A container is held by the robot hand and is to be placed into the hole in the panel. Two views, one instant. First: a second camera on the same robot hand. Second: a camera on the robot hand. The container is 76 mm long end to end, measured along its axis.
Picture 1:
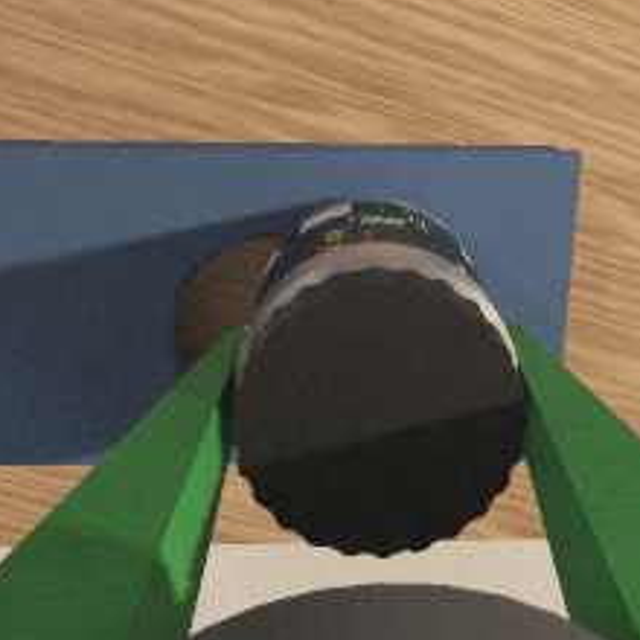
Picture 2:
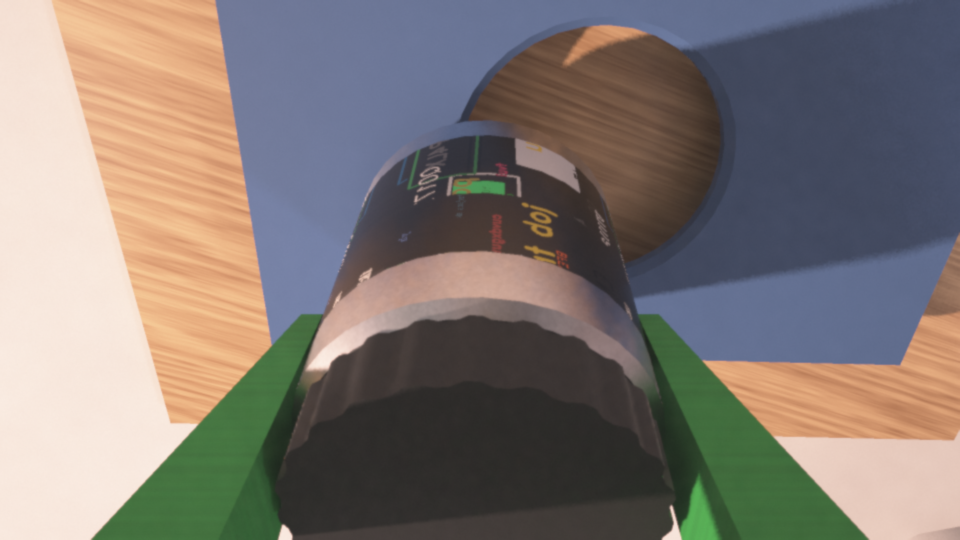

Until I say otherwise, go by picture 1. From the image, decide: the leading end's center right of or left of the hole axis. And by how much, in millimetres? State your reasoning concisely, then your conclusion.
Leading end at (368, 298), hole at (282, 340)
Gap along the axis ≈ 5.4 mm
Pushed straight in, it lands at (368, 290)
Its miss has a component of 80.3 px right
Scale that way ≈ 3.52 px/mm
Offset = 80.3 / 3.52 = 22.8 mm
Answer: Right, 22.8 mm
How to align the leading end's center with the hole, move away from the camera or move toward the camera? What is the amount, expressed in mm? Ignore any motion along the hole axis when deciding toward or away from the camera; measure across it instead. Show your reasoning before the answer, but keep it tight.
Picture 1: leading end at (368, 298), hole at (282, 340)
Picture 2: leading end at (485, 233), hole at (592, 166)
Let g be the gap along the axis, d the offset away from picture 1's camera, and s the offset to the right in picture 1
s ≈ 22.8 mm
In picture 1 it looks -15.7 mm out along the axis: 0.46 g + 0.88 d - 0.09 s = -15.7
In picture 2 it looks 4.0 mm out along the axis: 0.38 g - 0.76 d - 0.52 s = 4.0
Solving: g = 5.2 mm, d = -18.2 mm
Answer: Away, 18.2 mm
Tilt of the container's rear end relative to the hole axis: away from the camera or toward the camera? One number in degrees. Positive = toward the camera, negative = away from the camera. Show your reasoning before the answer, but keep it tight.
Leading end at (368, 298)
50 mm back along its center line: (375, 370)
If it were straight, that would be at (369, 391)
The difference has a component of 20.5 px toward the camera
At about 4.06 px/mm, that's 20.5 / 4.06 = 5.0 mm
Its rear end leans asin(5.0 / 50) = 6° that way, so its leading end points away from the camera
Answer: 6
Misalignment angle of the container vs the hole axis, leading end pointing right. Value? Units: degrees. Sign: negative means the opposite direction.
-1
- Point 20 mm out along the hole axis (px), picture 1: (275, 374)
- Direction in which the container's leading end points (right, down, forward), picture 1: [-0.08, -0.24, 0.97]
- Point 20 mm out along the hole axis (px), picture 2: (607, 200)
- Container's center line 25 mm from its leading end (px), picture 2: (483, 298)
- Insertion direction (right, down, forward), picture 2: [0.00, -0.49, 0.87]
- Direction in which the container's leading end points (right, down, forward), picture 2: [0.03, -0.58, 0.82]
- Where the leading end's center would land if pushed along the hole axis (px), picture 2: (485, 224)
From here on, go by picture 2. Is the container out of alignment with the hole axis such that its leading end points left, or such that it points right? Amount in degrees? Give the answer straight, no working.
Right, 3°
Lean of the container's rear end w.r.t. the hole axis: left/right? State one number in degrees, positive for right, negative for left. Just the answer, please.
-3
